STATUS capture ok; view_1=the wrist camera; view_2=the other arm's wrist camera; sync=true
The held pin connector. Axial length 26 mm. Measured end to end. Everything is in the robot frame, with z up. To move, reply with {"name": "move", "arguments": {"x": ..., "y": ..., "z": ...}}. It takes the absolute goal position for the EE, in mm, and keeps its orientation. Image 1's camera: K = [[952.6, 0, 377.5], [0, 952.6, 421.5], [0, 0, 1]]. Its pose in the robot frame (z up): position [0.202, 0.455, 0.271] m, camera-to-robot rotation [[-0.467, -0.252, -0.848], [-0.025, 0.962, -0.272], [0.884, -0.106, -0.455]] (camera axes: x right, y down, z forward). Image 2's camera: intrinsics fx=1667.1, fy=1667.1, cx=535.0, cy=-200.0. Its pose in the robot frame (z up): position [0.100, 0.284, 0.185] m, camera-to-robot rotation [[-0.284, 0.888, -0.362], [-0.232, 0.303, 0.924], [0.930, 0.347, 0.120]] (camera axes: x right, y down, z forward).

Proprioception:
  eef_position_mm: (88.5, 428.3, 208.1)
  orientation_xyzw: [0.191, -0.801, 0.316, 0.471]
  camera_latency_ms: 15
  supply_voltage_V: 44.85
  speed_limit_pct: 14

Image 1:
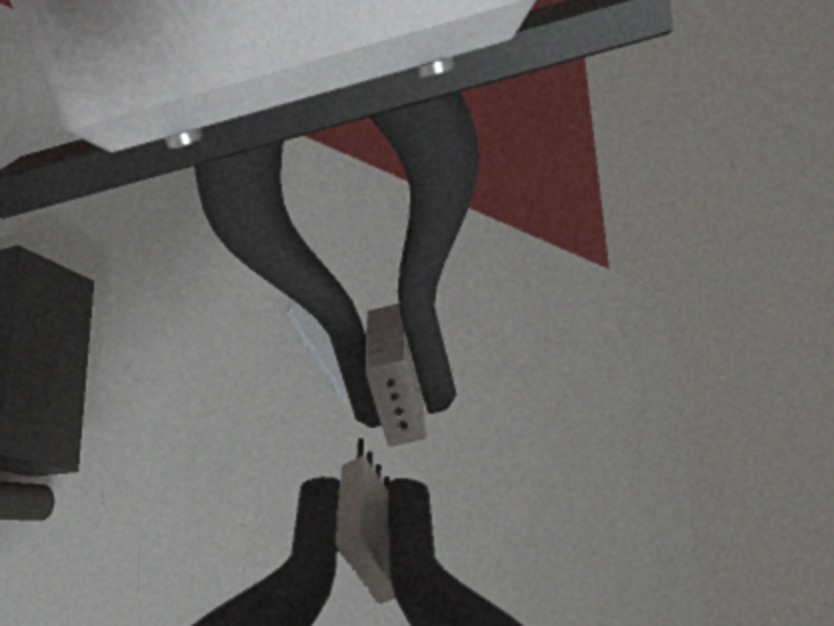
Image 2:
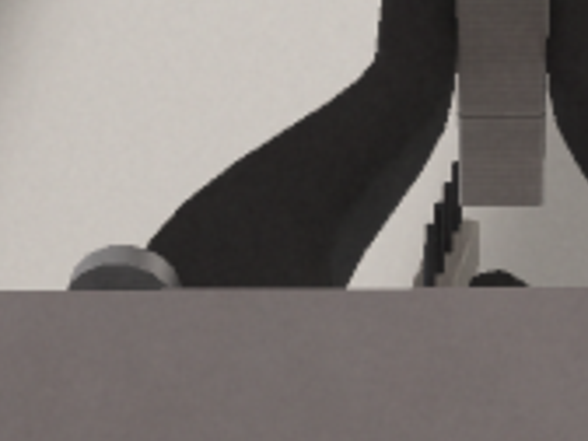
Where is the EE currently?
(88.5, 428.3, 208.1)
